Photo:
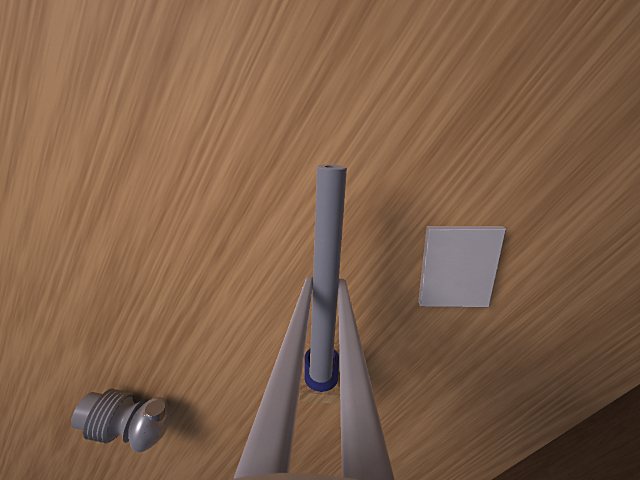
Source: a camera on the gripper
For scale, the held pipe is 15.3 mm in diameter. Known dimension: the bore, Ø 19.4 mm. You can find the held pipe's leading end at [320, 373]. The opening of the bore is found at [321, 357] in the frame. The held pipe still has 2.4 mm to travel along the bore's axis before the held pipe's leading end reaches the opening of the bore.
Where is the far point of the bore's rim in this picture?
[322, 347]

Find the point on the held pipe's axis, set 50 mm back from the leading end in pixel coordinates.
[324, 311]

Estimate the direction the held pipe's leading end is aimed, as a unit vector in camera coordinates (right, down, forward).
[-0.04, 0.93, 0.38]

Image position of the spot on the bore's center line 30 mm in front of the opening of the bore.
[322, 324]

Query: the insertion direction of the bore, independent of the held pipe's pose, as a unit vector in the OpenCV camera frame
[-0.02, 0.92, 0.39]

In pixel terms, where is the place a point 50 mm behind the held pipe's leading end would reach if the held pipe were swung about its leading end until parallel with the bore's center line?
[322, 312]

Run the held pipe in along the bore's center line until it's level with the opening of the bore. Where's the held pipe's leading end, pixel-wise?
[320, 376]

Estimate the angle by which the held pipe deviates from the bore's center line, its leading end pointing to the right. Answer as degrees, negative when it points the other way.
-1

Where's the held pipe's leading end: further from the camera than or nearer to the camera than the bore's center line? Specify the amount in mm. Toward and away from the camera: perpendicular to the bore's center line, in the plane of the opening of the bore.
Nearer, 17 mm

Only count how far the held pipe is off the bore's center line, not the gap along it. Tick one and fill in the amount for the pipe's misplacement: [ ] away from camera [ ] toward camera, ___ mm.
Toward camera, 17 mm

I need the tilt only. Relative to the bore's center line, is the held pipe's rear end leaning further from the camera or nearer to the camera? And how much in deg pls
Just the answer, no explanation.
Further, 1°
